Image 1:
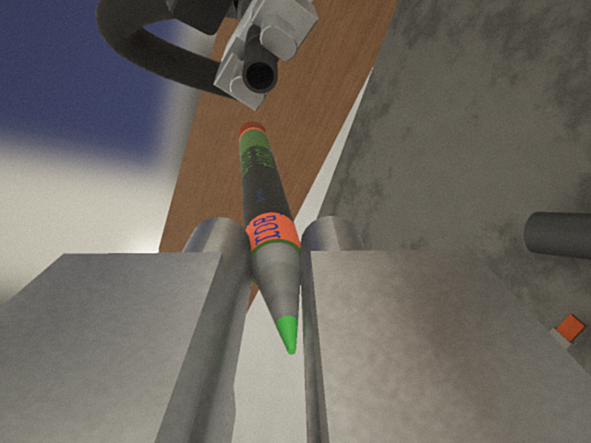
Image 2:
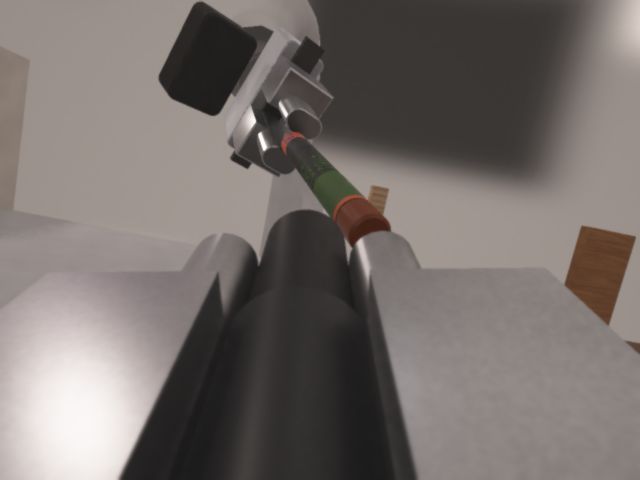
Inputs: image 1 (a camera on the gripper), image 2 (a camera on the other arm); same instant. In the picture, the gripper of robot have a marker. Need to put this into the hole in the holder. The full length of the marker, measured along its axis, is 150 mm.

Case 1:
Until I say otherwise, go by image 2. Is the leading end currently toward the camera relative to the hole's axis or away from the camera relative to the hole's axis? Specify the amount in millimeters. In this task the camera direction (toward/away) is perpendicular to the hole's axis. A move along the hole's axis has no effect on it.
Away, 10 mm
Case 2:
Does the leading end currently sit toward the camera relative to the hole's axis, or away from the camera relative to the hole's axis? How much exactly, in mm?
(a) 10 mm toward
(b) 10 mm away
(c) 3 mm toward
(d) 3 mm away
b
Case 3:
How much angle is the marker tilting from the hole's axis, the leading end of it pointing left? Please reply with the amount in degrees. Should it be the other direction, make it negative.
-13.4
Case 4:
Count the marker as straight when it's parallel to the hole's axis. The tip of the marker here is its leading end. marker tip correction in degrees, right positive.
-13.4
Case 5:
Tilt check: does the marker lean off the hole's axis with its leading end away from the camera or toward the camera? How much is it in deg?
Away, 4.6°
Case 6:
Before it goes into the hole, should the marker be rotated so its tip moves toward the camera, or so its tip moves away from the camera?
It should be rotated so its tip moves toward the camera.
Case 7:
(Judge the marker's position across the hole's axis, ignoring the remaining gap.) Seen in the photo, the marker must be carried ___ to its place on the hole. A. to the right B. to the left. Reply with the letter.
B
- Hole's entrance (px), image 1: (260, 76)
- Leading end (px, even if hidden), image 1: (252, 134)
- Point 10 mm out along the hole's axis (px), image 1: (259, 83)
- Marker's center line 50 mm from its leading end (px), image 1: (258, 165)
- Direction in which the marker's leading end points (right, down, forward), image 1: [-0.12, -0.44, 0.89]
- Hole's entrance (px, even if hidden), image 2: (305, 246)
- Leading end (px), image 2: (371, 236)
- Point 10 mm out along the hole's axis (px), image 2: (307, 231)
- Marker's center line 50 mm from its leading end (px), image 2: (327, 184)
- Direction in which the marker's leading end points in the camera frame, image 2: [0.22, 0.42, -0.88]
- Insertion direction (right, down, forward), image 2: [-0.02, 0.39, -0.92]
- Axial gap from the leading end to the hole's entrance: 26 mm
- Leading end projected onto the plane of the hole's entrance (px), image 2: (382, 276)
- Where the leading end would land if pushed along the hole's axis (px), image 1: (254, 112)
